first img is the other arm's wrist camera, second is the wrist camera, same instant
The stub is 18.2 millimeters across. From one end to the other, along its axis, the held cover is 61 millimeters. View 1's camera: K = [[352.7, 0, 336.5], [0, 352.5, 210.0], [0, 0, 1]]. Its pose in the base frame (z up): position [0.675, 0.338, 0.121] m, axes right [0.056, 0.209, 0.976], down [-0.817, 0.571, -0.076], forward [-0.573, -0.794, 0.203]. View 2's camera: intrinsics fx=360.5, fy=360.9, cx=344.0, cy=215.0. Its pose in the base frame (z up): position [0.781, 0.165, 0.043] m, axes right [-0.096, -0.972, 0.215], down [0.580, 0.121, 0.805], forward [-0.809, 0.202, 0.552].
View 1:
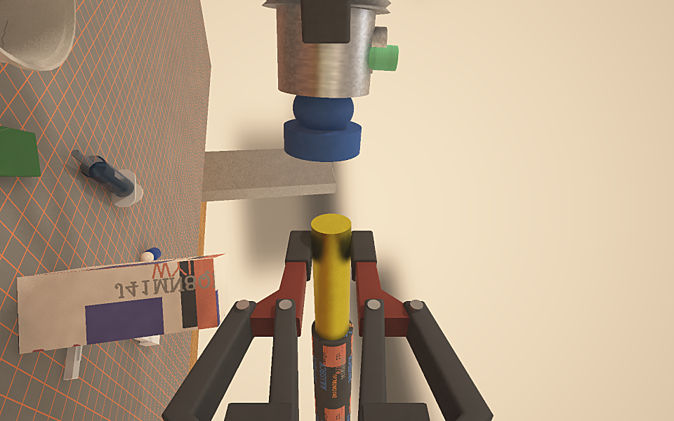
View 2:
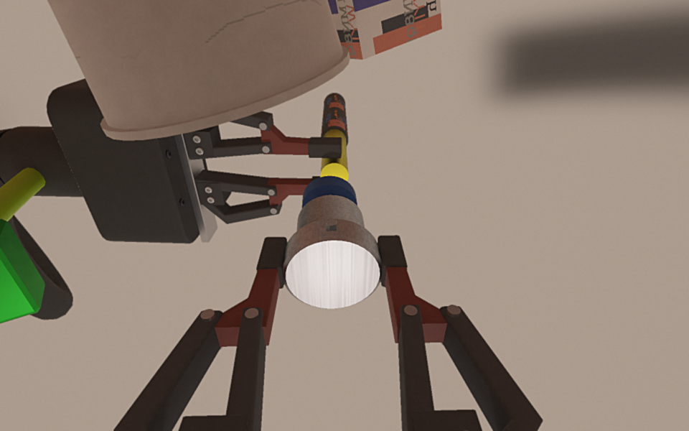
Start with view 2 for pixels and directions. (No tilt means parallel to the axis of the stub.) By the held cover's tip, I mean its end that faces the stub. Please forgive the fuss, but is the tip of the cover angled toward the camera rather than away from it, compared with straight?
Yes

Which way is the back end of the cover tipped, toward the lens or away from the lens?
Away from the lens

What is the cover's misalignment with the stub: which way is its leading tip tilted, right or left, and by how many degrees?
Left, 2.2 degrees

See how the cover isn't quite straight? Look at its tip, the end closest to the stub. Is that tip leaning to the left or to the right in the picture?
Left

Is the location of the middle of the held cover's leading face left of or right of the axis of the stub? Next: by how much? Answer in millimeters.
2.8 mm left

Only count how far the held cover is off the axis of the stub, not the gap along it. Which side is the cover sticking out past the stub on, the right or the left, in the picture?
left

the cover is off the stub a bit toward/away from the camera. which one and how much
toward, 3.2 mm
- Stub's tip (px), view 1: (331, 223)
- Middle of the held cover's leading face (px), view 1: (322, 150)
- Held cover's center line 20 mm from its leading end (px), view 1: (323, 97)
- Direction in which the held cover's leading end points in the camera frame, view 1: [-0.05, 0.90, 0.44]
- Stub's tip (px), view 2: (334, 176)
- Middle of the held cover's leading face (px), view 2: (329, 199)
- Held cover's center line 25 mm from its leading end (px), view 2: (330, 225)
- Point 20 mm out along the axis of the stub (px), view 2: (334, 191)
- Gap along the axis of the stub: 35.1 mm
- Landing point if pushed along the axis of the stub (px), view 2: (330, 171)
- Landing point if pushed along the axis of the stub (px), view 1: (323, 226)

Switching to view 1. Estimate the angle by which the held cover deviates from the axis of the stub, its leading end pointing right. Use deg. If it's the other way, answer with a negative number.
-2.8
